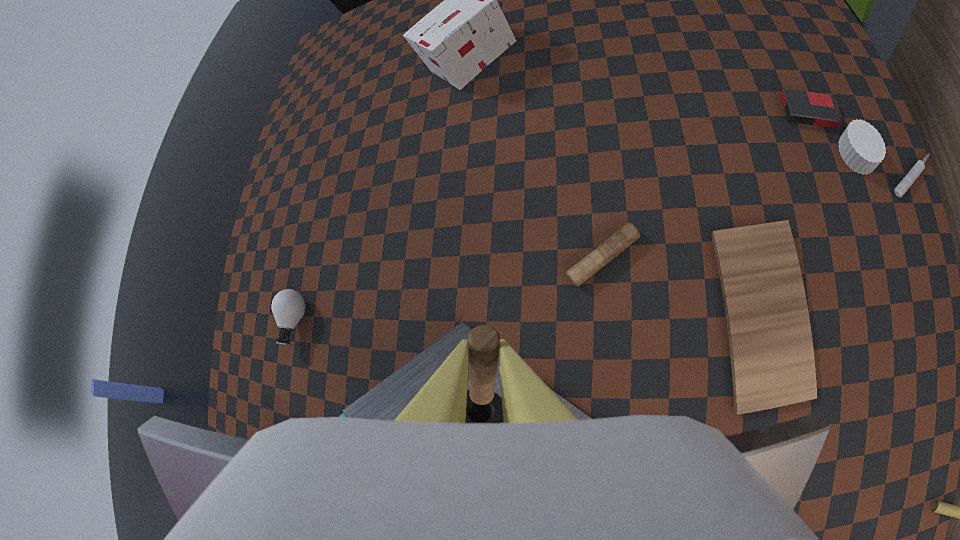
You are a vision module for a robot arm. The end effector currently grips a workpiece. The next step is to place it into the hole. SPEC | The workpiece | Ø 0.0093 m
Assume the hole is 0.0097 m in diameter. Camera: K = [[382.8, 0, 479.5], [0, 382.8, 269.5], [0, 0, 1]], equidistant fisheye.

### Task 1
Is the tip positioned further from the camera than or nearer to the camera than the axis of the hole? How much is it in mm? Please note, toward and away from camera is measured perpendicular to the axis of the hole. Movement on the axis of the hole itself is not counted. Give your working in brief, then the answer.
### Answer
Tip at (481, 394), hole at (480, 410)
Gap along the axis ≈ 7.4 mm
Pushed straight in, it lands at (480, 403)
Its miss has a component of 7.0 px further from the camera
Scale that way ≈ 2.22 px/mm
Offset = 7.0 / 2.22 = 3.2 mm
Answer: Further, 3.2 mm
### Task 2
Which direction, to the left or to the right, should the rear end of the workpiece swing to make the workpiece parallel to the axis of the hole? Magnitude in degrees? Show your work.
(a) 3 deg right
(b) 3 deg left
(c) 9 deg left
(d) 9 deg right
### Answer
Tip at (481, 394)
30 mm back along its center line: (483, 355)
If it were straight, that would be at (489, 348)
The difference has a component of 4.9 px to the left
At about 3.18 px/mm, that's 4.9 / 3.18 = 1.5 mm
Its rear end leans asin(1.5 / 30) = 3° that way, so its tip points to the right
Answer: a
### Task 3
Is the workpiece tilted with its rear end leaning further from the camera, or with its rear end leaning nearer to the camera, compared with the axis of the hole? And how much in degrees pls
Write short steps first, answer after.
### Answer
Tip at (481, 394)
30 mm back along its center line: (483, 355)
If it were straight, that would be at (489, 348)
The difference has a component of 7.1 px nearer to the camera
At about 2.56 px/mm, that's 7.1 / 2.56 = 2.8 mm
Its rear end leans asin(2.8 / 30) = 5° that way, so its tip points further from the camera
Answer: Nearer, 5 deg
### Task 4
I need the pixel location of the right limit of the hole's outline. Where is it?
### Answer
(492, 412)
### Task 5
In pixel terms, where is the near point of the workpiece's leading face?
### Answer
(480, 403)
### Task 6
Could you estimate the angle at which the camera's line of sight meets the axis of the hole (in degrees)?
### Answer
27 deg
